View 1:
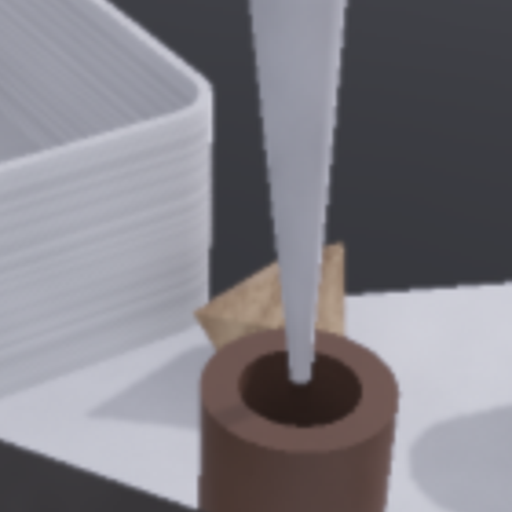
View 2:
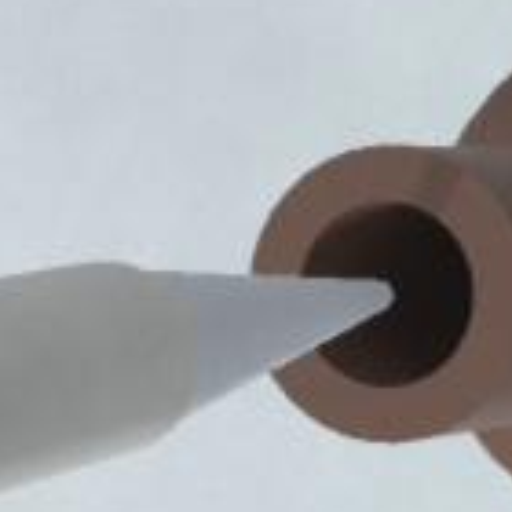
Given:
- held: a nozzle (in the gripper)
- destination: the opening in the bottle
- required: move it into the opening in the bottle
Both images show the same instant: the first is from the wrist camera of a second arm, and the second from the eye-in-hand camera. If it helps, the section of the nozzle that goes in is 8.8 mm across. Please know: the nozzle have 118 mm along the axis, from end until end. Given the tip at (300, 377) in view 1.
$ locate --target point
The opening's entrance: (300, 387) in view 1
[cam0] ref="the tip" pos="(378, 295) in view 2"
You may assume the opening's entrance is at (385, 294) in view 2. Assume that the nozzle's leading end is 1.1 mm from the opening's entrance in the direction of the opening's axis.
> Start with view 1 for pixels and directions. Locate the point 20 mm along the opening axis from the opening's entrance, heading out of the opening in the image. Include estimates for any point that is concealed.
(312, 196)
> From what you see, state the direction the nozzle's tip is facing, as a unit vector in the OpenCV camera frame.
[-0.03, 0.75, 0.66]
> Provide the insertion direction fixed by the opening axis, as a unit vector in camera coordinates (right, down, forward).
[-0.09, 0.70, 0.71]
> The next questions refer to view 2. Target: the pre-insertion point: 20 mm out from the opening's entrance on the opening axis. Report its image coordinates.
(247, 303)
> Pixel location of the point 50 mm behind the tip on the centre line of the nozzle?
(61, 369)
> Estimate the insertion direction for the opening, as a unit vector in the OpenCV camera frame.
[0.54, -0.05, 0.84]
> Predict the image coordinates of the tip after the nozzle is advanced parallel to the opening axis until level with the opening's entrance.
(385, 294)
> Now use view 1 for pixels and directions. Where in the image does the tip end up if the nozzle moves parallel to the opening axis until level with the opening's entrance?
(299, 387)
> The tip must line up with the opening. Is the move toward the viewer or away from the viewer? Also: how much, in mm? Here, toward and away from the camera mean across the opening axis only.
0.0 mm
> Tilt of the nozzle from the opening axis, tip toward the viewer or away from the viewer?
toward
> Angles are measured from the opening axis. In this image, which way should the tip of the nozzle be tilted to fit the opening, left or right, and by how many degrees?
Left, 3.6 degrees
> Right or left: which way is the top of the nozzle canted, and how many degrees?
Left, 3.6 degrees
